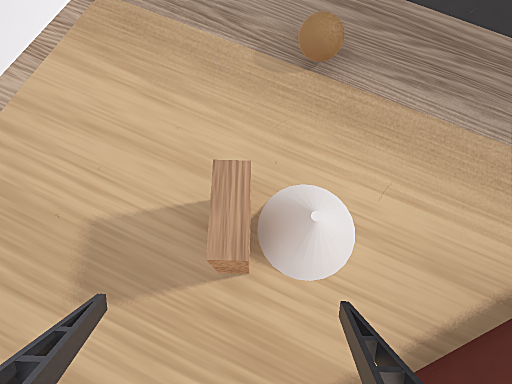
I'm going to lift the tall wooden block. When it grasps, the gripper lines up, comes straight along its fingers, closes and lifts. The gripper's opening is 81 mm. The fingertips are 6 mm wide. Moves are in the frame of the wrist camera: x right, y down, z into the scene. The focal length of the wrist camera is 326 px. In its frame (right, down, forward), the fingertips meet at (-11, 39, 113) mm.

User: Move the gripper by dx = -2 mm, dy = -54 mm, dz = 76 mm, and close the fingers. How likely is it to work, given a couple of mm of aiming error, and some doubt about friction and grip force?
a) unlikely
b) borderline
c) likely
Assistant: b

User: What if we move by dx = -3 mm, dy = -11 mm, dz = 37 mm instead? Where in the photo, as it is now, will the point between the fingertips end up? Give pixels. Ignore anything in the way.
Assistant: (225, 253)

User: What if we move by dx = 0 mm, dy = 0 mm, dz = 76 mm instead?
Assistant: (236, 259)

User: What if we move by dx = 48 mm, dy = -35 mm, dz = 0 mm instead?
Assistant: (360, 203)

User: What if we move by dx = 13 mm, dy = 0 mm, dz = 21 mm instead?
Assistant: (260, 287)
